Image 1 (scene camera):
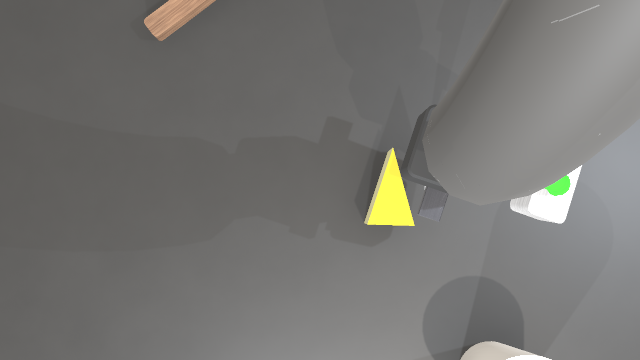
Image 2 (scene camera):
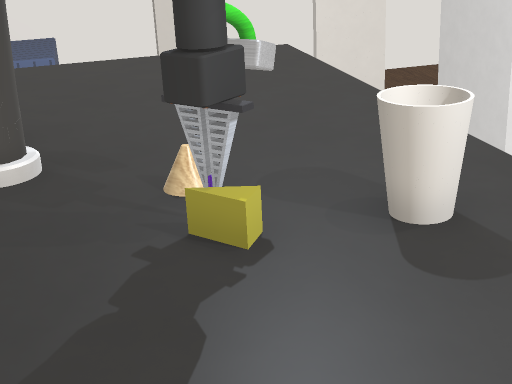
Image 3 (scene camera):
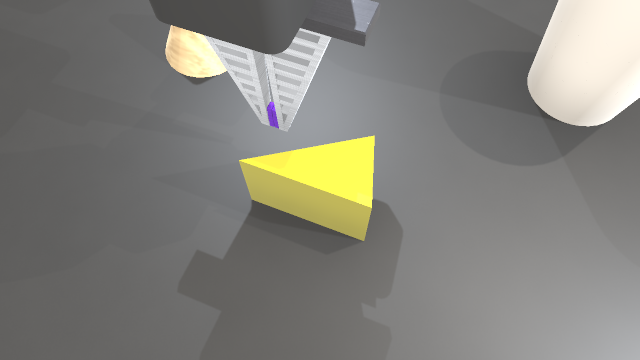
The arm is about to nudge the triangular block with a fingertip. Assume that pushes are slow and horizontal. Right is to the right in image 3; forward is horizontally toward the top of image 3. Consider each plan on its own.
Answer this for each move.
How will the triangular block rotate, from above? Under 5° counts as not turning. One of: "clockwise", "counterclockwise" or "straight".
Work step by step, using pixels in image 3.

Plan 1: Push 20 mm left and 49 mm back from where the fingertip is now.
Center of mass: [327, 187]
Path: [276, 124] to [227, 215]
Looking along the push, its line passes 36 mm right of the center of mass.
Pushing on the right turns it counterclockwise.
Answer: counterclockwise

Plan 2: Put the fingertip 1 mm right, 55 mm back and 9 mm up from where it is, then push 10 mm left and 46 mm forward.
Center of mass: [327, 187]
Path: [270, 219] to [254, 128]
Looking along the push, its line passes 29 mm left of the center of mass.
Pushing on the left turns it clockwise.
Answer: clockwise

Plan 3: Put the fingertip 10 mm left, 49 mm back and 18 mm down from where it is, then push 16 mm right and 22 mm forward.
Center of mass: [327, 187]
Path: [254, 230] to [289, 188]
Looking along the push, its line passes 19 mm left of the center of mass.
Pushing on the left turns it clockwise.
Answer: clockwise

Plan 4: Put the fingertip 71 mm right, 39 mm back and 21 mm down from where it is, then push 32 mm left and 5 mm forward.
Center of mass: [327, 187]
Path: [419, 213] to [354, 204]
The line of the push goes through the center of mass.
That leaves almost no lever to turn it.
Answer: straight
